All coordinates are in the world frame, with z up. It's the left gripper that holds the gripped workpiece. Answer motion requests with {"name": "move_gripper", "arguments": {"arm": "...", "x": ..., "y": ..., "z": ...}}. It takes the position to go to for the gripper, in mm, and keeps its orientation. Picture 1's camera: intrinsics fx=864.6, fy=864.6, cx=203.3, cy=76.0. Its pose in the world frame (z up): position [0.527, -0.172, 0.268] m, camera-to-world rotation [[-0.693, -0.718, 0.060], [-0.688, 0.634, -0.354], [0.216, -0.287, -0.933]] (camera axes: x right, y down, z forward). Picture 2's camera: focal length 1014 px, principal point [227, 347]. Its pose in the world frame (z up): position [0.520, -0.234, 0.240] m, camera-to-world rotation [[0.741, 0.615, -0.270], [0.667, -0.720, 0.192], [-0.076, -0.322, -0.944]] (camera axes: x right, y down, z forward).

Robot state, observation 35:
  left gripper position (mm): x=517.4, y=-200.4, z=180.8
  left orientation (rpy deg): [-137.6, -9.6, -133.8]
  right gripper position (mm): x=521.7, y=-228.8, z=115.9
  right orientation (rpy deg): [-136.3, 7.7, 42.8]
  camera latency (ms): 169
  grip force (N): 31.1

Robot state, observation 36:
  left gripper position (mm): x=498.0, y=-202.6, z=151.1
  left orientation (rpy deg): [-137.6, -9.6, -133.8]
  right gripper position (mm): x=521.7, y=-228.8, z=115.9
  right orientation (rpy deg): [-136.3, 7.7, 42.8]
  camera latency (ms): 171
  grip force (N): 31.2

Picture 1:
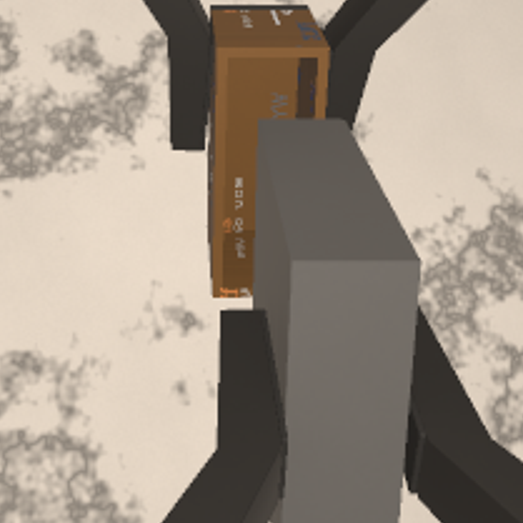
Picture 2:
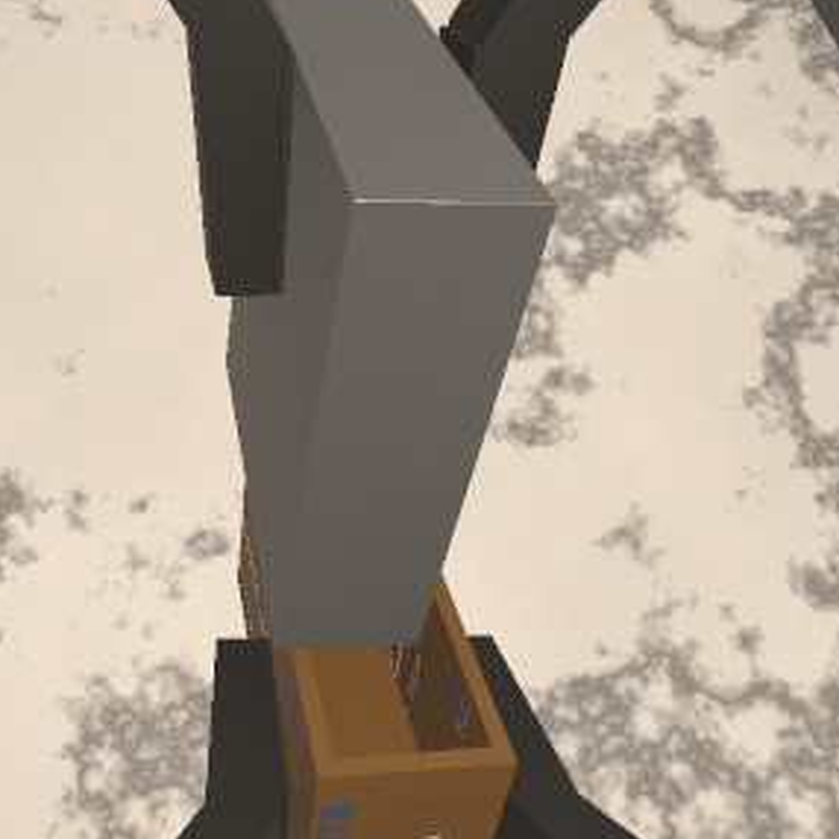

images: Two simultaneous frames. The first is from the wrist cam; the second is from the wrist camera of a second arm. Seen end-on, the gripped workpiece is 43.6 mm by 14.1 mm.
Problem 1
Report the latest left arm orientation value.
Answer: [-137.6, -9.6, -133.8]
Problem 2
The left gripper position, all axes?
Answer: x=498.0, y=-202.6, z=151.1
